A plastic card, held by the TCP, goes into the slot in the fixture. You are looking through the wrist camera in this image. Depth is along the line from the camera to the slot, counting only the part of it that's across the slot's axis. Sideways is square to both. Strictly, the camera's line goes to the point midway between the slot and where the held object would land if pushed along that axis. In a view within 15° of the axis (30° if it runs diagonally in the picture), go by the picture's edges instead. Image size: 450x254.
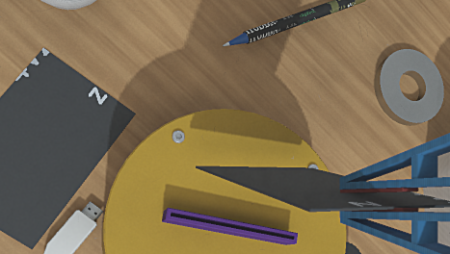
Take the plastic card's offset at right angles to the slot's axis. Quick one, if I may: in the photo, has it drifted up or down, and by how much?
Up, 18.9 mm

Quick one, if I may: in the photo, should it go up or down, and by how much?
Down, 18.9 mm

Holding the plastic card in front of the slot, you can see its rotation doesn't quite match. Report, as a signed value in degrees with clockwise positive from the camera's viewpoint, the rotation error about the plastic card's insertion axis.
-12 degrees

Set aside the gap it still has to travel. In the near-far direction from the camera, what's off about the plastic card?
It's too far from the camera.

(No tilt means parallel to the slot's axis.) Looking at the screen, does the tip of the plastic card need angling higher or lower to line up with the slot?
Lower
